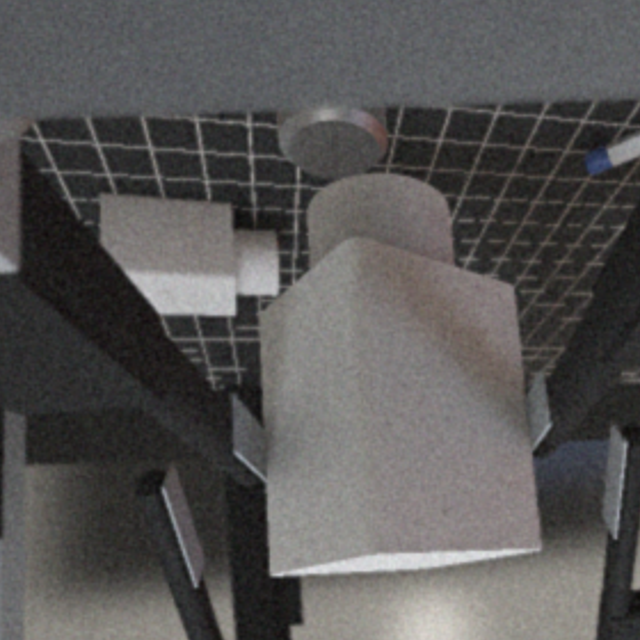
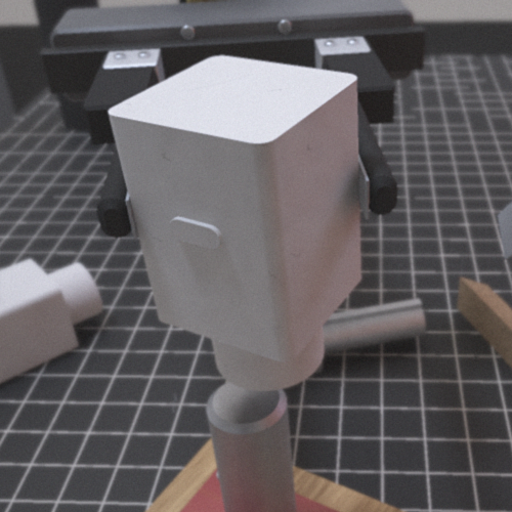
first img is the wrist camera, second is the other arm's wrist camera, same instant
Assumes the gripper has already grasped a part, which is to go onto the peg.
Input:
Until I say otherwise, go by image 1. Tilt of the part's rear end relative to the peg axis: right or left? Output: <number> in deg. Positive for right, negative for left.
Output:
-1

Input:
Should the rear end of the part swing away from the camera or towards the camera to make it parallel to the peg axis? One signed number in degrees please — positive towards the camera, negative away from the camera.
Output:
1

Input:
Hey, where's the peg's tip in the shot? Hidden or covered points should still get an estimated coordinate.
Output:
[334, 151]

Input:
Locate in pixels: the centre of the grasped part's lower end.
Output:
[379, 215]

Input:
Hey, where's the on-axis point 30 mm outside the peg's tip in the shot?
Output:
[345, 279]

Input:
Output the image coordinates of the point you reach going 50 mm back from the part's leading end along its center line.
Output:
[396, 442]

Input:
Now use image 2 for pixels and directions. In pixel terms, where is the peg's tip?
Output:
[246, 399]

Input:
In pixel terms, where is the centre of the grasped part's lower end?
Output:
[270, 353]

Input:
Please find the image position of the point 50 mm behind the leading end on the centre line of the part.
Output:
[249, 194]

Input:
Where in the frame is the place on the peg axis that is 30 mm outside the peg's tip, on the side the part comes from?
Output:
[235, 317]

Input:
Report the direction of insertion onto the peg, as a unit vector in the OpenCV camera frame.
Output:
[0.02, 0.81, 0.58]

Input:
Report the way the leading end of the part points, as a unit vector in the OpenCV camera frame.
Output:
[0.04, 0.80, 0.60]

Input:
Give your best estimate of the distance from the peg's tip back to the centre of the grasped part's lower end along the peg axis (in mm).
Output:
15.9 mm

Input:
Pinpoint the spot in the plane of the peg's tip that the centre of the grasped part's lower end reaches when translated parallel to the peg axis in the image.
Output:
[274, 395]

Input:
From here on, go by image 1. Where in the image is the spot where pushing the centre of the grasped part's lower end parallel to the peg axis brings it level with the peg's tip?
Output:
[373, 148]
